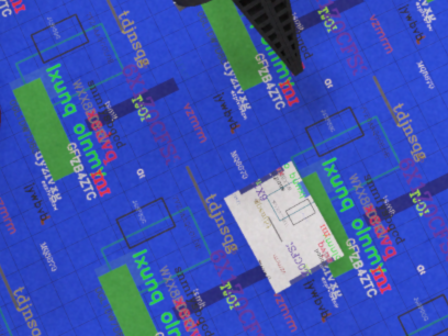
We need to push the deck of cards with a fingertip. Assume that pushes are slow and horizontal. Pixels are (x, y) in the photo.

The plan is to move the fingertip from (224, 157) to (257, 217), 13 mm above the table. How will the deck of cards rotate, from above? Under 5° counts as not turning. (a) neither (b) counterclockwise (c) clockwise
b
